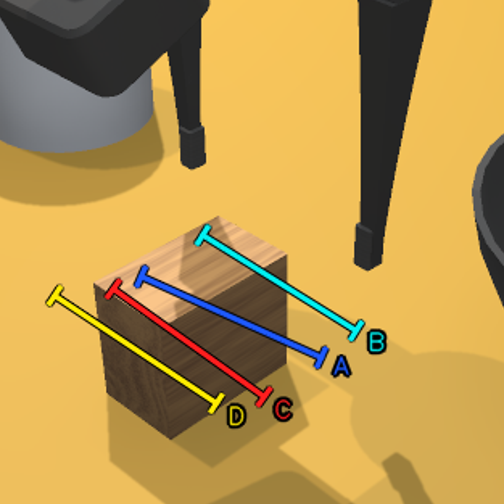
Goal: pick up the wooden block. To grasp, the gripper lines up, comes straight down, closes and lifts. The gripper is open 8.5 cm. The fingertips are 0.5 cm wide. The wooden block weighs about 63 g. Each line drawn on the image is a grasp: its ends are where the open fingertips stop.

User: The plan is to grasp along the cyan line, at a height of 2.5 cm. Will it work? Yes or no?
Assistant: No
